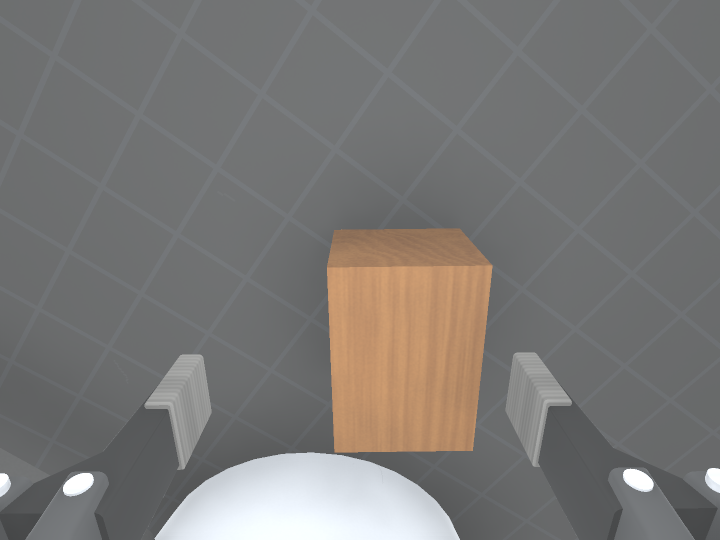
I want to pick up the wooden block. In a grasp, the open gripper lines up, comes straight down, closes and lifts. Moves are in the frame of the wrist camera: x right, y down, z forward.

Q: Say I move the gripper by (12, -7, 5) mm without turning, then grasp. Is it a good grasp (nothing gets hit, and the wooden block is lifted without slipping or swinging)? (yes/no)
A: yes

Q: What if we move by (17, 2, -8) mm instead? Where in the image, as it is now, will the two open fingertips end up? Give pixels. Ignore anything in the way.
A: (261, 399) and (583, 397)

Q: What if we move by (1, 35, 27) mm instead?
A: (240, 465) and (485, 463)
